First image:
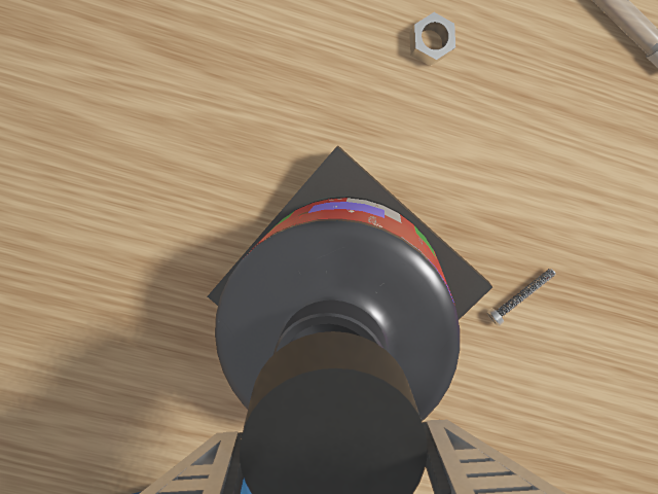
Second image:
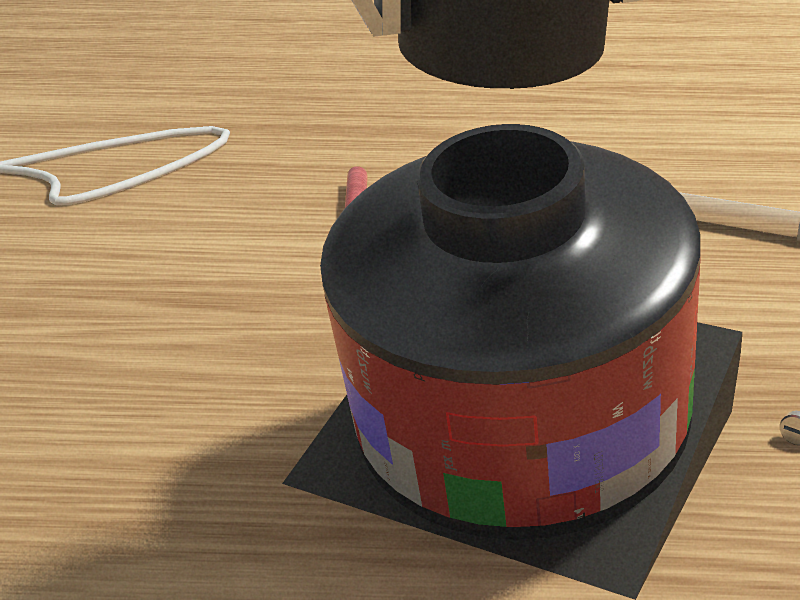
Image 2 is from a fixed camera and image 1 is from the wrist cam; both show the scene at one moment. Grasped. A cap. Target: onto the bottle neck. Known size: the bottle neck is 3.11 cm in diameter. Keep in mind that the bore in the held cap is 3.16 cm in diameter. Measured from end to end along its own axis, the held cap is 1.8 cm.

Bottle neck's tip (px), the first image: (329, 368)
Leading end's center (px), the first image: (331, 406)
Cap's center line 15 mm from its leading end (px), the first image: (333, 446)
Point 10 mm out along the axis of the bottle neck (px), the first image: (325, 387)
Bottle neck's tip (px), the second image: (499, 166)
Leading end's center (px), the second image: (500, 42)
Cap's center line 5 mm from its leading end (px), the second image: (501, 15)
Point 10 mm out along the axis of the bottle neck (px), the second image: (495, 119)
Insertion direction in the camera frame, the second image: [0.13, 0.76, 0.63]
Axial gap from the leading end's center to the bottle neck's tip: 23.3 mm
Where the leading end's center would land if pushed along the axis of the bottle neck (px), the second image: (509, 155)
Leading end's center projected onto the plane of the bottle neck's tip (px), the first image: (339, 359)
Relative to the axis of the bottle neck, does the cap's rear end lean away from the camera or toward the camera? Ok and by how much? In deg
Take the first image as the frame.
Toward, 1.9 deg
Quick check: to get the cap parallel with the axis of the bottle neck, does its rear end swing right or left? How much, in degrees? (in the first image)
Left, 6.8 deg
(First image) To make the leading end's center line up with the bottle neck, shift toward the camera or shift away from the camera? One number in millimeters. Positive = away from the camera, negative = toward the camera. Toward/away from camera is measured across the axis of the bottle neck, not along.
3.2
